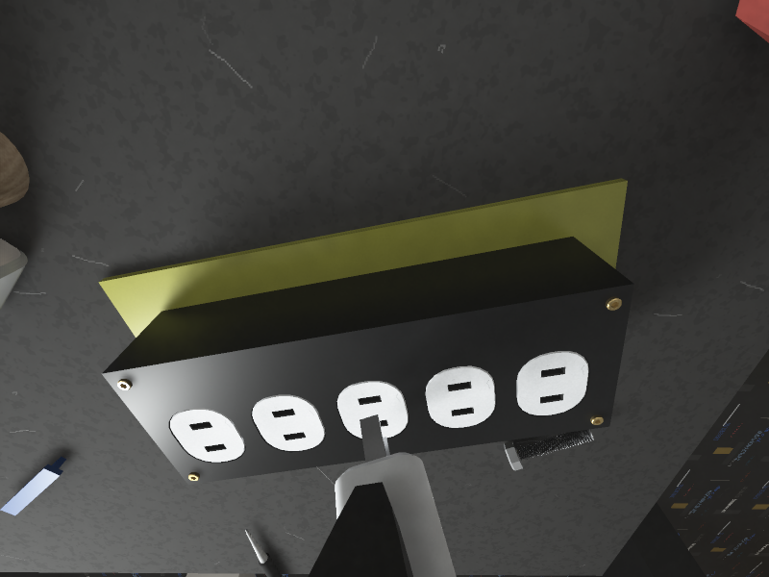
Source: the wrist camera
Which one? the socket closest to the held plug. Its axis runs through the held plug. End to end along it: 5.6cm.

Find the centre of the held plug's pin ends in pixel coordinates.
(373, 428)
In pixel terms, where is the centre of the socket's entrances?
(373, 412)
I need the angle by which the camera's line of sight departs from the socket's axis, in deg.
49 deg
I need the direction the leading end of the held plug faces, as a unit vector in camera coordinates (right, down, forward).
[-0.18, -0.52, 0.84]
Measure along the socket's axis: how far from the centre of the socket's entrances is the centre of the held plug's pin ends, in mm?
7.7 mm
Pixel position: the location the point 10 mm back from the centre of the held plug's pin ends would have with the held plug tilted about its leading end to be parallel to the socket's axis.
(373, 455)
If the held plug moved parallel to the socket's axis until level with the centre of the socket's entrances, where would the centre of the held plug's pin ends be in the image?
(373, 410)
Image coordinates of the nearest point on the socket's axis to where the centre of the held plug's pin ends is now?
(373, 430)
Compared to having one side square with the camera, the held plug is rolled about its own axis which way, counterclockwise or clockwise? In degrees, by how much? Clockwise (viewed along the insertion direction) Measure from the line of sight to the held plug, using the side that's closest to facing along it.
Counterclockwise, 7 deg
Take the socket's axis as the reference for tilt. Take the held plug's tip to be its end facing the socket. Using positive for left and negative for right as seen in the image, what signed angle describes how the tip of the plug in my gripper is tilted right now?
9°
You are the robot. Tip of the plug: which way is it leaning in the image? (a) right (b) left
b
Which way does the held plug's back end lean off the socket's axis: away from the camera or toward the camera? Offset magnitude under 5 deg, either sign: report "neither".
neither
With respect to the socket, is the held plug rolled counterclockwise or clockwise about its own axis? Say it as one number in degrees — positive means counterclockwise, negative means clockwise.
+2
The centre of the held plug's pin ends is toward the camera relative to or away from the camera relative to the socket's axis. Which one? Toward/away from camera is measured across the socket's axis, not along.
Toward
